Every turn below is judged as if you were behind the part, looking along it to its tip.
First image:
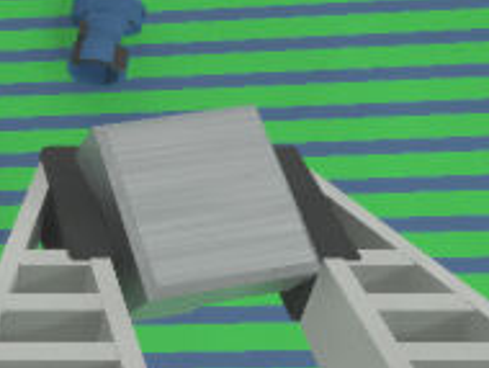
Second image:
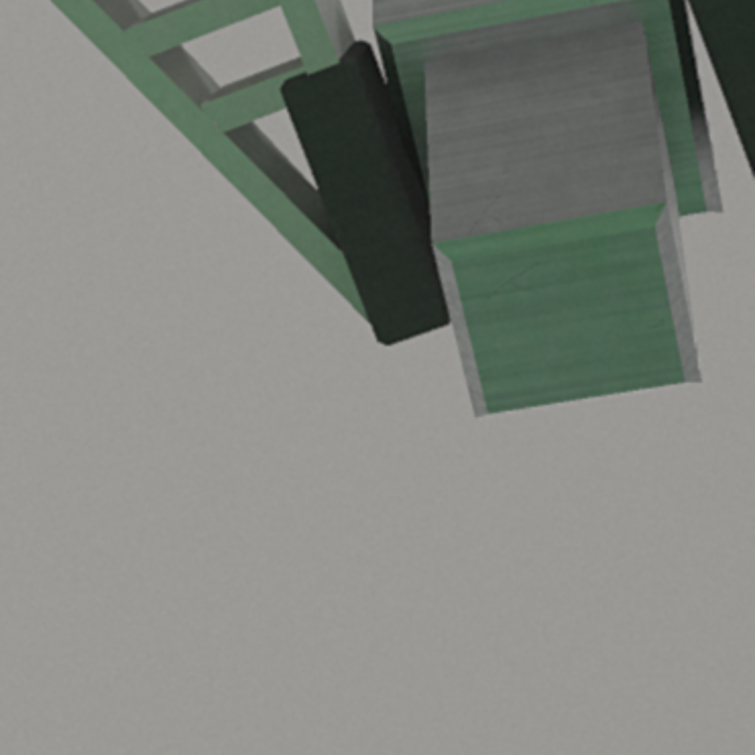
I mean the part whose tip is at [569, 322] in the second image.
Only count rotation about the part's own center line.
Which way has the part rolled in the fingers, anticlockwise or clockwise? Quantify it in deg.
9.9° anticlockwise
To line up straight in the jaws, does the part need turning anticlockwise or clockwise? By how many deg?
9.9° clockwise
